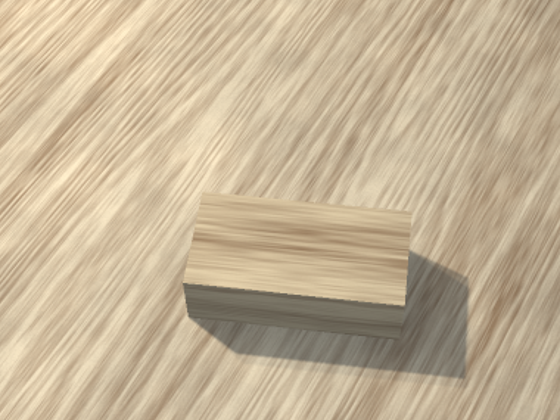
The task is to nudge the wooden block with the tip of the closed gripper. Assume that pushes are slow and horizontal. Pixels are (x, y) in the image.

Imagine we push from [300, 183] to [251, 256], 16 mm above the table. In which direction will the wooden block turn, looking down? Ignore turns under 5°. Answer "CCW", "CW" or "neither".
CCW
